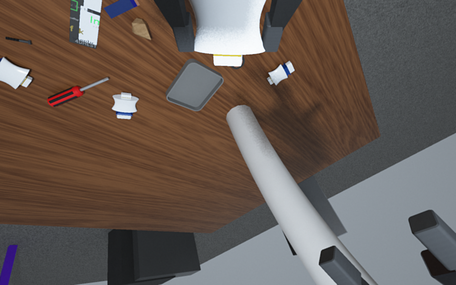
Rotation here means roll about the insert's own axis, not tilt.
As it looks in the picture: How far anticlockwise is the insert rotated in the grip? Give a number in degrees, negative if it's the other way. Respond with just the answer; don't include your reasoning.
-8.2
